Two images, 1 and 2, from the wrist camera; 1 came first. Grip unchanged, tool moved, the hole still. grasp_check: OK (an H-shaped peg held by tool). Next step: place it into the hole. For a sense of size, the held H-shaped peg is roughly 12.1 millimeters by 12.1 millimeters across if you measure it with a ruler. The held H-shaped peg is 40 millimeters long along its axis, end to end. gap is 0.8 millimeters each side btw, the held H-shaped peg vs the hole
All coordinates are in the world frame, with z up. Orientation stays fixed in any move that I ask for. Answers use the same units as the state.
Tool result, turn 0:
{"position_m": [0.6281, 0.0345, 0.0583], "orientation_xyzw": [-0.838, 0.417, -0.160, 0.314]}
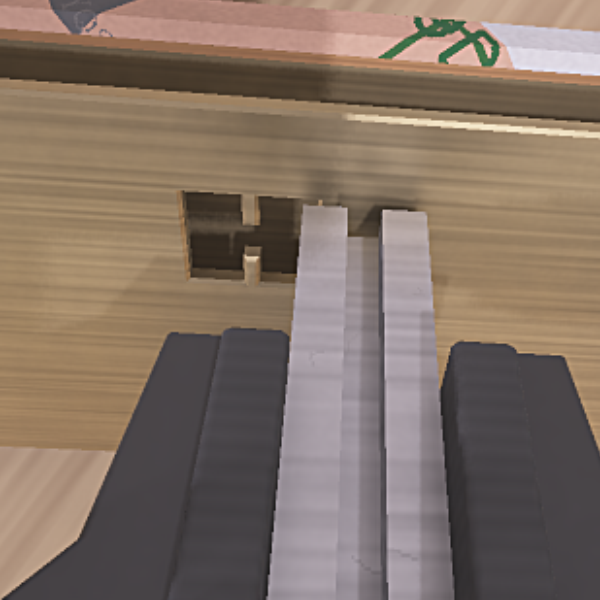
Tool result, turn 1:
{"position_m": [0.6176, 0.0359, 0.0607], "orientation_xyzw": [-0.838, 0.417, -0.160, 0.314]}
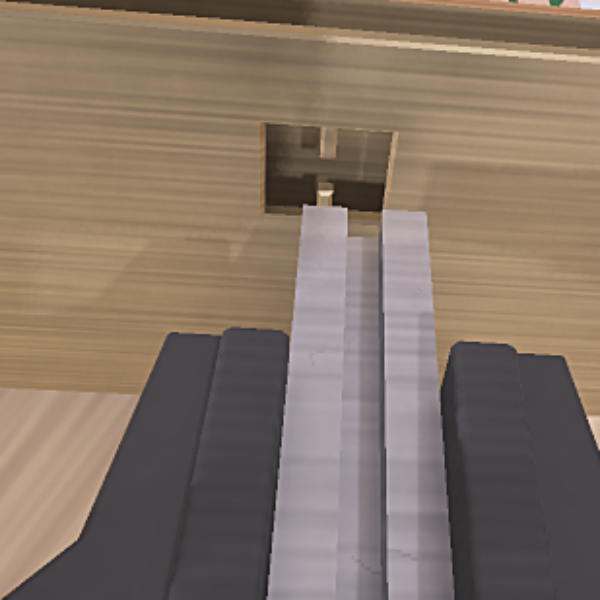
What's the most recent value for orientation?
[-0.838, 0.417, -0.160, 0.314]
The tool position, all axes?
[0.6176, 0.0359, 0.0607]
